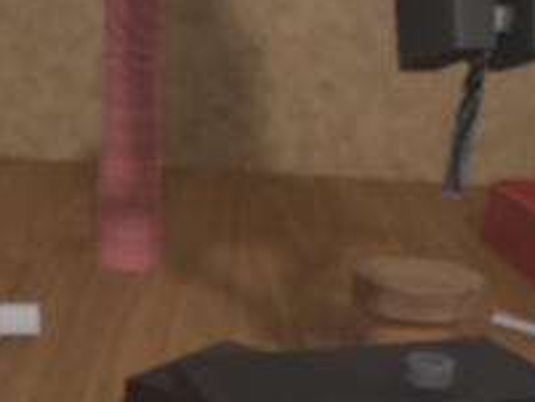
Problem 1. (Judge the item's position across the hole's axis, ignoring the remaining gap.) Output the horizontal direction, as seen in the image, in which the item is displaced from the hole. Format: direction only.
left
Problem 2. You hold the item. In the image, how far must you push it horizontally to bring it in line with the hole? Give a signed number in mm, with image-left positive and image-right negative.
-1.7 mm
